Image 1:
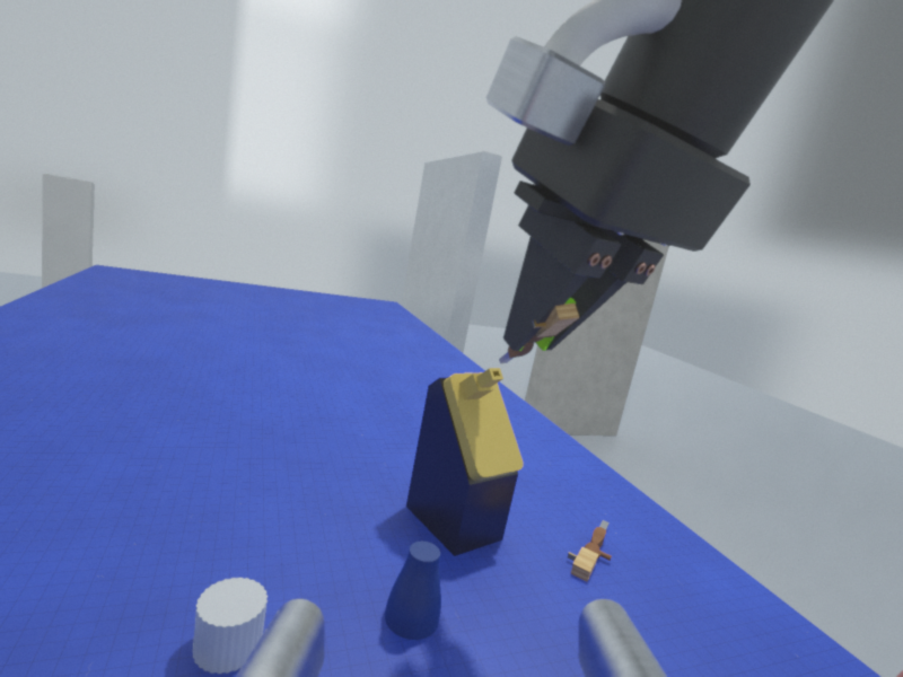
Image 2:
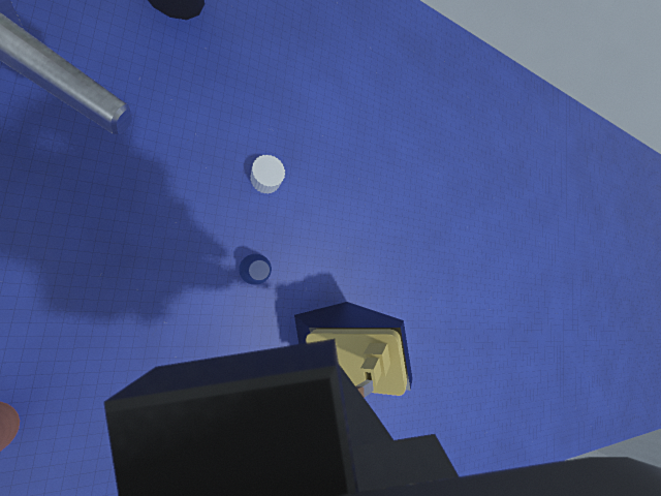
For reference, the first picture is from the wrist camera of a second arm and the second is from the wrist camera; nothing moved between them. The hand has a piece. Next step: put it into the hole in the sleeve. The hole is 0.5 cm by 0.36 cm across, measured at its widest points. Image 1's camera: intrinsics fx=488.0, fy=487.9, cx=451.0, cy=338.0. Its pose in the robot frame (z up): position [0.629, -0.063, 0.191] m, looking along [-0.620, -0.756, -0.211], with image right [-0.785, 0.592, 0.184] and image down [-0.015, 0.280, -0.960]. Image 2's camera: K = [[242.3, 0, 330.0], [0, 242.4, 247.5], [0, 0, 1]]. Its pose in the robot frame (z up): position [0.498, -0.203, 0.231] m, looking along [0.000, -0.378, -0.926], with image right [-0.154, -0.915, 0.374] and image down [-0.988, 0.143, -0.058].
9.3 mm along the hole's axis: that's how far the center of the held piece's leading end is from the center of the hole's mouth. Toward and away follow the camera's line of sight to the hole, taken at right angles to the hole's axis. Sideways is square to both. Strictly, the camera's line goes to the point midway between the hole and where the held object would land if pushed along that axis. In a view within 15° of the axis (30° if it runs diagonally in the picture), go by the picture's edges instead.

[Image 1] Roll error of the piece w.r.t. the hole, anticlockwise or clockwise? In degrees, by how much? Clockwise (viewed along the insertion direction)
Can't tell exactly from this view: somewhere between 8° clockwise and 24° anticlockwise. A closer look or another angle would help.
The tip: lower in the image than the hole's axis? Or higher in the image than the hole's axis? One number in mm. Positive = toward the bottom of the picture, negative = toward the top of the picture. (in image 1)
-4
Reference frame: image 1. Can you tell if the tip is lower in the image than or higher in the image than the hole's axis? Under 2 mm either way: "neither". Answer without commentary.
higher
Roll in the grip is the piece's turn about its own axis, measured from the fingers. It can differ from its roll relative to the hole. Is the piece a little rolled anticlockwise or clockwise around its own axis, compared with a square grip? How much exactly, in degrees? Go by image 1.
Hard to tell from this view: somewhere between 16° clockwise and 15° anticlockwise. I'd look again from closer, or from another side.
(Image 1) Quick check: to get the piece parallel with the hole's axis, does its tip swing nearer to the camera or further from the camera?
nearer
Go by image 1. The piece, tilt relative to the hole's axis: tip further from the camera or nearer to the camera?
further
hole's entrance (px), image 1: (496, 373)
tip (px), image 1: (502, 361)
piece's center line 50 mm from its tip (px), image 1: (544, 329)
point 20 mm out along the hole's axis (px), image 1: (518, 359)
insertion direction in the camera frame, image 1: [-0.56, 0.45, 0.70]
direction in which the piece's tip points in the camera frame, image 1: [-0.32, 0.36, 0.88]
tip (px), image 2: (370, 385)
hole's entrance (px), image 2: (368, 377)
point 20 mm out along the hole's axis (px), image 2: (356, 400)
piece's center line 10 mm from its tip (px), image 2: (361, 390)
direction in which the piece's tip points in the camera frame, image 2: [0.52, 0.23, 0.83]
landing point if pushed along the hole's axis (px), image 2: (374, 375)
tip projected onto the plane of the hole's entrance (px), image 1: (492, 367)
